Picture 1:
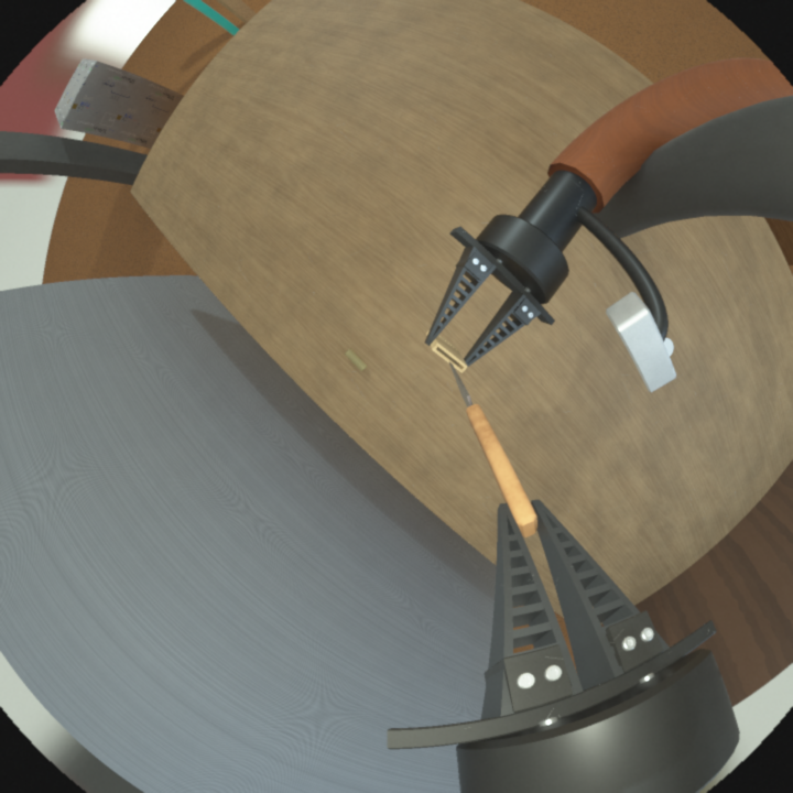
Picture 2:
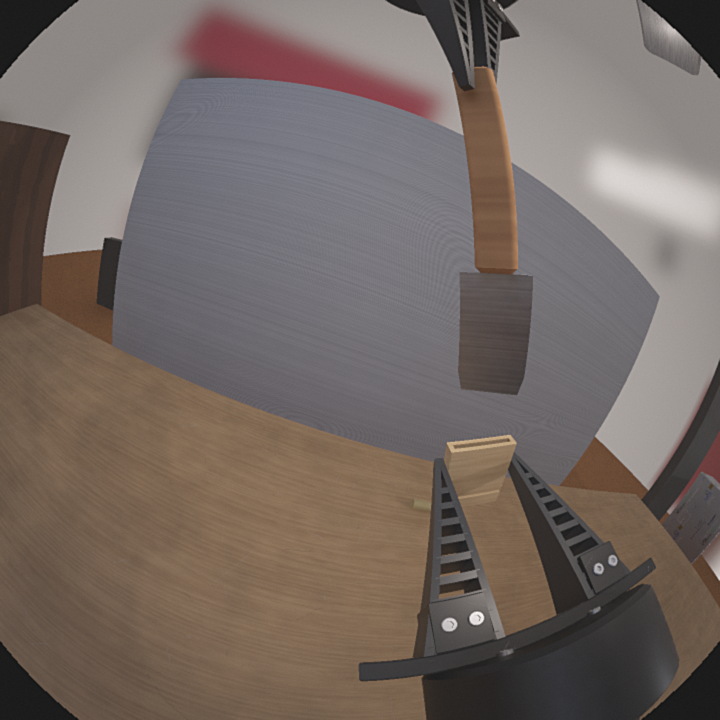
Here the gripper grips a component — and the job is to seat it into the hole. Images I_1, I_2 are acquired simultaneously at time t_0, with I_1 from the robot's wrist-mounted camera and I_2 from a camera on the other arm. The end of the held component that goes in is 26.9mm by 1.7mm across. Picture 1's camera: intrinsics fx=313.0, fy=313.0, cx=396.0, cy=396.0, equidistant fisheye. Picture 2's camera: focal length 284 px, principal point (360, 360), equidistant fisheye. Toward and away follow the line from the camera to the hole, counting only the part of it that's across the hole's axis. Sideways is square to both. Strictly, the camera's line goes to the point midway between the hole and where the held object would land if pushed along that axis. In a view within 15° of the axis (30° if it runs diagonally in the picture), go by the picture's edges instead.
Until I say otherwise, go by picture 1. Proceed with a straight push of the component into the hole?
Not yet. Tilt the component's back end 2° to the left and 3° nearer to the camera, pivoting on its tip. Roll it 28° anticlockwise, as seen from its back end. Move the component 2.3 mm to the right and 2.0 mm nearer to the camera. Then guide it straight in.
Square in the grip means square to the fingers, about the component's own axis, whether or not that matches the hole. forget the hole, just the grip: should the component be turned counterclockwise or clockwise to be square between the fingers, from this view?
clockwise
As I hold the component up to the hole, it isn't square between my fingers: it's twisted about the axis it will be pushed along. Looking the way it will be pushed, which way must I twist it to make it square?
Clockwise
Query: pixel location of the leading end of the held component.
(454, 375)
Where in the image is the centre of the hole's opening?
(450, 358)
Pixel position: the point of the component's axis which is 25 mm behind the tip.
(464, 393)
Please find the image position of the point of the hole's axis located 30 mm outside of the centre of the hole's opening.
(458, 375)
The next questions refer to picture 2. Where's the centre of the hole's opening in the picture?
(483, 443)
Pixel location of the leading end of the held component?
(489, 391)
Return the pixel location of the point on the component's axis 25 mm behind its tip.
(494, 332)
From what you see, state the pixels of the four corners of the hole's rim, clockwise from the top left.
(452, 445), (508, 437), (511, 441), (454, 448)
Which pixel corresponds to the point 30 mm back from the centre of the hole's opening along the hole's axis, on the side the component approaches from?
(496, 381)
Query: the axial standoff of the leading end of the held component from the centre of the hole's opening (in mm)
23.9
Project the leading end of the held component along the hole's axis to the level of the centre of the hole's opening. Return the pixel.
(478, 439)
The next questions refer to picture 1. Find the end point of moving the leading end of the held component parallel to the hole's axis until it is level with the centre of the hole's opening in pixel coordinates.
(448, 361)
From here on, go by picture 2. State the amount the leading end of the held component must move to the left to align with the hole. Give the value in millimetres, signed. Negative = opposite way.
-2.3
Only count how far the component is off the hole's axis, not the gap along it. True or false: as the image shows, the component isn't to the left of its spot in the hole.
False
